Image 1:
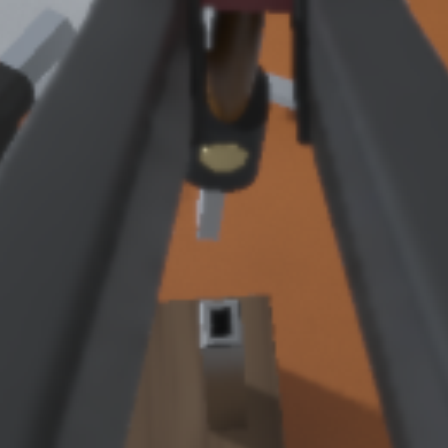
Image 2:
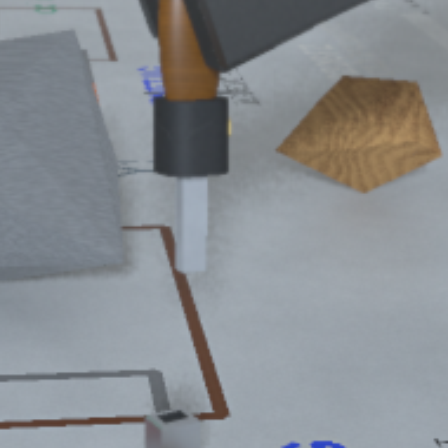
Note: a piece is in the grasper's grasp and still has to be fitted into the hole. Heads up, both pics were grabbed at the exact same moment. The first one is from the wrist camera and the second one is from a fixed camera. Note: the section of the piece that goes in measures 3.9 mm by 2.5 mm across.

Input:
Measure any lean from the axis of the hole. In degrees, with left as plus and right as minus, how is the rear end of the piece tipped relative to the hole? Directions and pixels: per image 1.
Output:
-7°

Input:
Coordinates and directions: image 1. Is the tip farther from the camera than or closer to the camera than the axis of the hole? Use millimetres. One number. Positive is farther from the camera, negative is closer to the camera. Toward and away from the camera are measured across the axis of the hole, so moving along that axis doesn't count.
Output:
-2.4

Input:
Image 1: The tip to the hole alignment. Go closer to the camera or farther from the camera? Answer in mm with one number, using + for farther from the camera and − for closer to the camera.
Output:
+2.4

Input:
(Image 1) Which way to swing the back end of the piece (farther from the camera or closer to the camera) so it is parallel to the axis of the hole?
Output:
Farther

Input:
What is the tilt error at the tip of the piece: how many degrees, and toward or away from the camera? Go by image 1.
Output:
3° away from the camera
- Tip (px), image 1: (207, 226)
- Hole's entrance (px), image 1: (221, 322)
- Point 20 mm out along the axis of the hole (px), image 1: (215, 230)
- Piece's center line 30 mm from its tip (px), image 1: (230, 68)
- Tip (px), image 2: (191, 270)
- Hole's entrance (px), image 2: (172, 416)
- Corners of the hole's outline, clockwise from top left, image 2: (156, 416), (180, 410), (188, 417), (165, 423)
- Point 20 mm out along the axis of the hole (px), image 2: (174, 296)
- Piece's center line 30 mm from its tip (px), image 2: (191, 69)
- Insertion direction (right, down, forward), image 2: [-0.02, 0.95, 0.32]
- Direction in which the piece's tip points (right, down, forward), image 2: [0.00, 0.98, 0.20]
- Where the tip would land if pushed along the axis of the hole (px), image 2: (189, 415)
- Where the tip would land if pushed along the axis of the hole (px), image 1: (214, 339)
